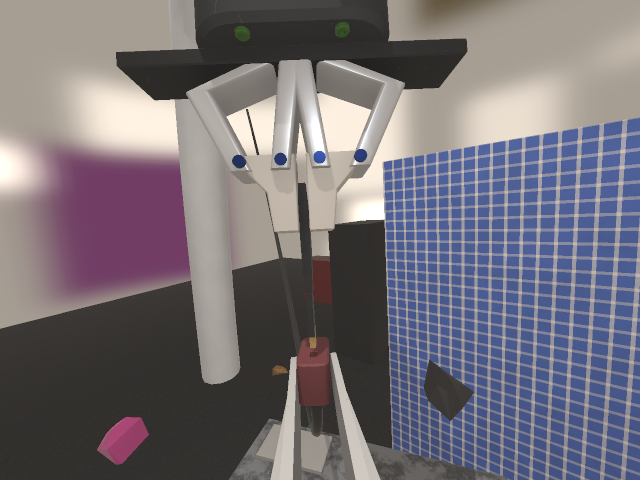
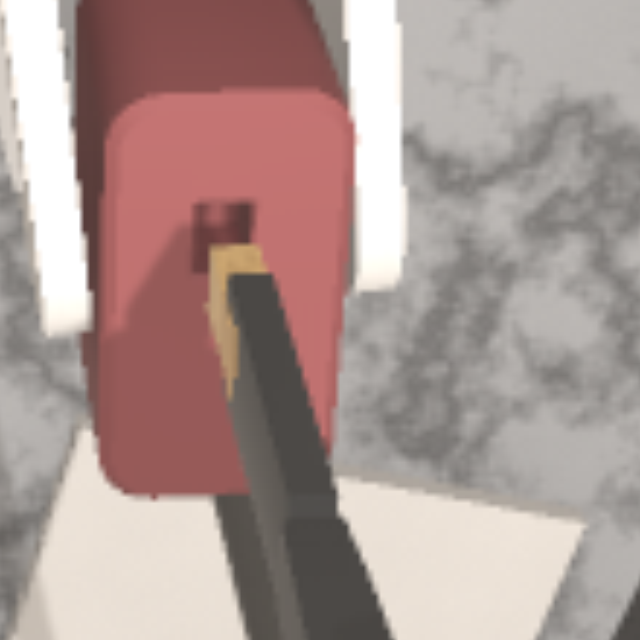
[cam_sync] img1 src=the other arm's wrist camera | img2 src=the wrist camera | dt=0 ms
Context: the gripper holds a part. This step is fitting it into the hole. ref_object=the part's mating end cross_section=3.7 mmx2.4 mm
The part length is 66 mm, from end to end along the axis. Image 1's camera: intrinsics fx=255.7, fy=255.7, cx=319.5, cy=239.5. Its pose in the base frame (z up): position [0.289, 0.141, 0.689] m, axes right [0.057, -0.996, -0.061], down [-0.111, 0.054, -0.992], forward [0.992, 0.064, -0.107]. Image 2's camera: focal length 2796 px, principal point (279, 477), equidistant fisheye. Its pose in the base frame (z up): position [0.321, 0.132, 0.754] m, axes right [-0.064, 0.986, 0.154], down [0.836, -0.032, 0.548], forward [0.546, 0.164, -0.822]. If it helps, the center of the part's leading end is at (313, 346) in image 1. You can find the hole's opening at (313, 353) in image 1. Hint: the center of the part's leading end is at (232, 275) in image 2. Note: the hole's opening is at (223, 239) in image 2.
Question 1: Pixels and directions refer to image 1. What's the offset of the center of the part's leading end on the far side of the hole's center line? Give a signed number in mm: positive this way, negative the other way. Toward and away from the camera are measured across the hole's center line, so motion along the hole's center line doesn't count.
0.0
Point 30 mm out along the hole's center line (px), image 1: (309, 281)
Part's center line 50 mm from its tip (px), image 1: (304, 223)
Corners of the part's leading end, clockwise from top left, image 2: (210, 245), (258, 243), (254, 305), (207, 307)
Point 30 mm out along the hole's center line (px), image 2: (320, 618)
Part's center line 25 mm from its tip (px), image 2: (319, 593)
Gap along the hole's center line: 3.3 mm
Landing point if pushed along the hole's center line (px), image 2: (223, 239)
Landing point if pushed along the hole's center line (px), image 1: (313, 353)
